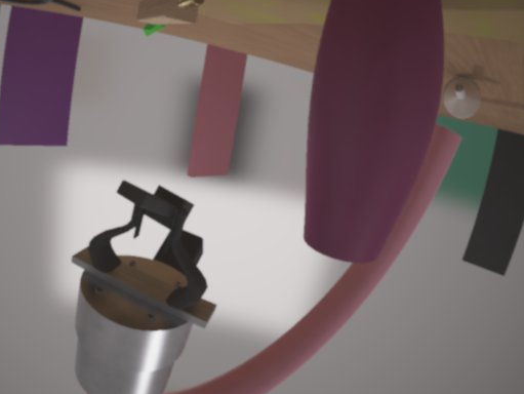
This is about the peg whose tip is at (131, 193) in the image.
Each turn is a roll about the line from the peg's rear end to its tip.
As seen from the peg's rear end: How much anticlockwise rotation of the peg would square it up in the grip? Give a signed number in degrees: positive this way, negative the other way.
-7

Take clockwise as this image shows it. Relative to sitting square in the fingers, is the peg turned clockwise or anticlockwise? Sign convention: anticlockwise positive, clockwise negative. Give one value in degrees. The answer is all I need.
-7
